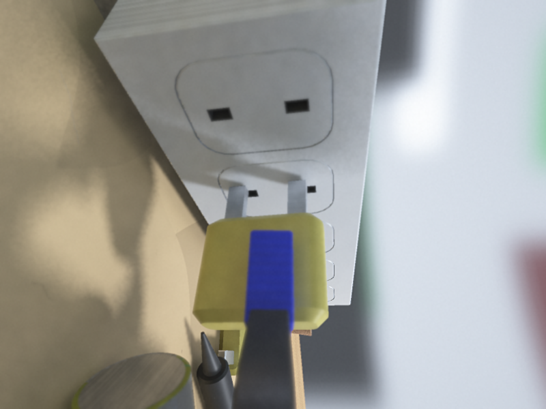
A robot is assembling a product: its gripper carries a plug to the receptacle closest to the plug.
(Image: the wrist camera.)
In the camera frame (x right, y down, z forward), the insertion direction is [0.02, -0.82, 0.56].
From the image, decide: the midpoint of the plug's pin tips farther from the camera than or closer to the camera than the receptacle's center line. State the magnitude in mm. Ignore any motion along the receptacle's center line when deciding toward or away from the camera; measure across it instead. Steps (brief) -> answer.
Tip at (267, 185), receptacle at (277, 191)
Gap along the axis ≈ 0.5 mm
Pushed straight in, it lands at (267, 184)
Its miss has a component of 6.8 px closer to the camera
Scale that way ≈ 1.63 px/mm
Offset = 6.8 / 1.63 = 4.2 mm
So: 4.2 mm closer
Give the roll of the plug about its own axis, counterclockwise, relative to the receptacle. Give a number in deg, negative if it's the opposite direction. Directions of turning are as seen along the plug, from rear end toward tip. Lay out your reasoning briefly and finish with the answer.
Across its tip, its midline runs from (230, 189) to (306, 182)
Matched to the receptacle, that would run from (230, 187) to (306, 183)
So it's rolled about 3° counterclockwise
So: +3
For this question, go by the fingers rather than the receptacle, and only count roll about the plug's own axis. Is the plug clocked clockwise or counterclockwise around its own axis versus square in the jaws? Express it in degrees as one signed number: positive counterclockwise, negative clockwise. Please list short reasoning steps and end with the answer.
Across its tip, its midline runs from (230, 189) to (306, 182)
Square in the fingers, that would run from (229, 184) to (306, 186)
So it's rolled about 11° counterclockwise
So: +11
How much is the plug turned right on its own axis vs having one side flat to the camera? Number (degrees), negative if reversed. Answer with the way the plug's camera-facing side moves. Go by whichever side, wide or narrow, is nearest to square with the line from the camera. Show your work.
Across its tip, its midline runs from (230, 189) to (306, 182)
Square to the camera, that would run from (228, 183) to (306, 188)
So it's rolled about 15° left
So: -15
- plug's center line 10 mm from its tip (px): (266, 208)
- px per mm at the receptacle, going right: 2.7
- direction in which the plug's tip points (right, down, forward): [0.04, -0.84, 0.54]
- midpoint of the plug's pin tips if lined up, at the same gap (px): (277, 192)
